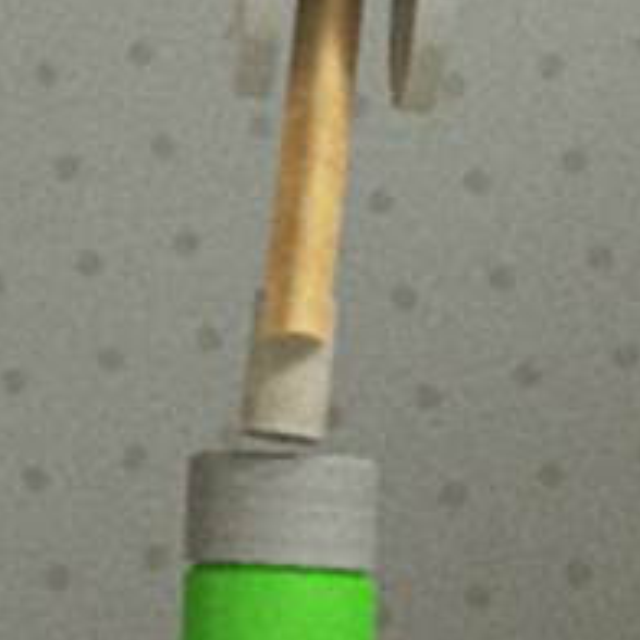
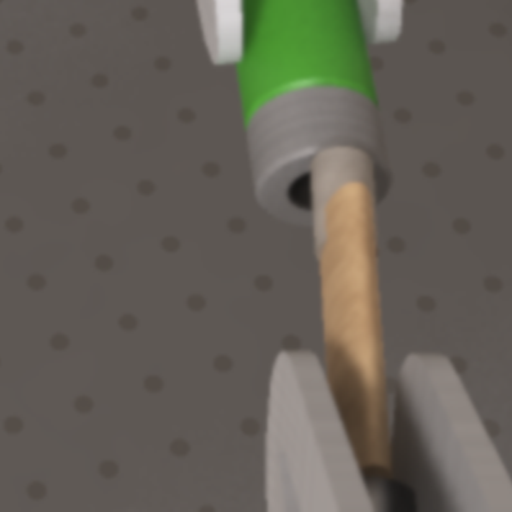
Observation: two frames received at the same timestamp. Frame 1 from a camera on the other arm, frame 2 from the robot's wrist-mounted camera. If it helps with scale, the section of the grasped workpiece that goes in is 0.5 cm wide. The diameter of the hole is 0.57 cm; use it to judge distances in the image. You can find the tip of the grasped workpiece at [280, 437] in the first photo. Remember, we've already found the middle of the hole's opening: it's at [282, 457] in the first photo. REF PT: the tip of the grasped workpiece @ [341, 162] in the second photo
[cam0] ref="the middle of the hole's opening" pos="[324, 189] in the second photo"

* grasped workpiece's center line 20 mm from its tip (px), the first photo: [317, 111]
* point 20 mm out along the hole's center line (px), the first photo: [293, 134]
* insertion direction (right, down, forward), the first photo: [-0.06, 0.99, -0.15]
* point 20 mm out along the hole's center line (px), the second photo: [360, 399]
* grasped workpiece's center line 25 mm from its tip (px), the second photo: [359, 441]
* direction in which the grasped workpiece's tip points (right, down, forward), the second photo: [0.06, -0.77, 0.64]
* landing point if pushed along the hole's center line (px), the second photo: [339, 153]
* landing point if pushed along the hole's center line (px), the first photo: [280, 452]

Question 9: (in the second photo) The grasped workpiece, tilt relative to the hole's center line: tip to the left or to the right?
right

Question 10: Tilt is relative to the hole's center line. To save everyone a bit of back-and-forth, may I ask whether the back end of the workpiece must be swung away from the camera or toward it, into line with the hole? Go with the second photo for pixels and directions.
Toward

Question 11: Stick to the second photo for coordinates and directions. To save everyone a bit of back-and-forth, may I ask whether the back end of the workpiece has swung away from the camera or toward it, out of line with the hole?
Away

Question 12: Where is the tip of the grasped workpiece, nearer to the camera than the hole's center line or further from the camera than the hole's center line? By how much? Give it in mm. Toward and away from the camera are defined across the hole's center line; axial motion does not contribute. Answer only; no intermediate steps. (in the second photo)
nearer, 4.8 mm

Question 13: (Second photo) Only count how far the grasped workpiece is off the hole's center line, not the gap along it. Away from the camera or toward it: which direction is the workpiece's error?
Toward the camera.

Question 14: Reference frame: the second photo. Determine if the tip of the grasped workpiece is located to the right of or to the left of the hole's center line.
right

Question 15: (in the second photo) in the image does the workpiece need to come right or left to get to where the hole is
left

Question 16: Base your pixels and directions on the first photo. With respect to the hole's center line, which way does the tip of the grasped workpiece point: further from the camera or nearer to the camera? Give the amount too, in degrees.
nearer, 3°
